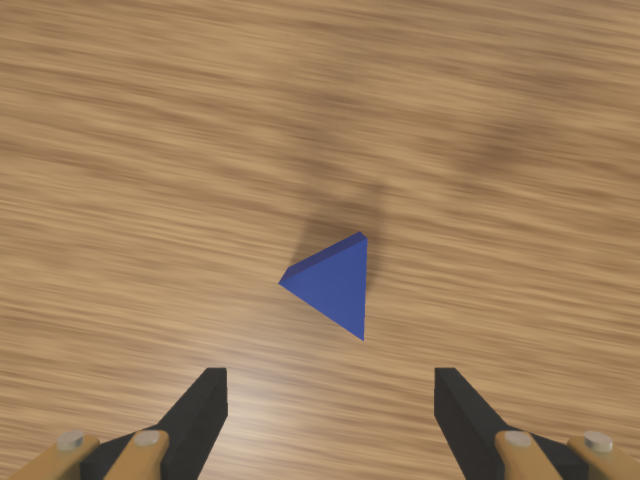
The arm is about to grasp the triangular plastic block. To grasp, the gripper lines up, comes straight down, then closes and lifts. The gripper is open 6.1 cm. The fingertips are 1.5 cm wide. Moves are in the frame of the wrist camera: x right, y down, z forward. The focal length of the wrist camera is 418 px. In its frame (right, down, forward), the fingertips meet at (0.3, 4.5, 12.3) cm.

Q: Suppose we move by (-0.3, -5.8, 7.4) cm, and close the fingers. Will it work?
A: No.

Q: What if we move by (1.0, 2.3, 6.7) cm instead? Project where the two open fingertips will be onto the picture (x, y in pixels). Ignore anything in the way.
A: (282, 390) and (416, 390)

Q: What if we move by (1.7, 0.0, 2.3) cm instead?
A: (290, 368) and (465, 367)

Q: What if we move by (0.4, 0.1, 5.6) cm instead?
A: (266, 346) and (408, 346)
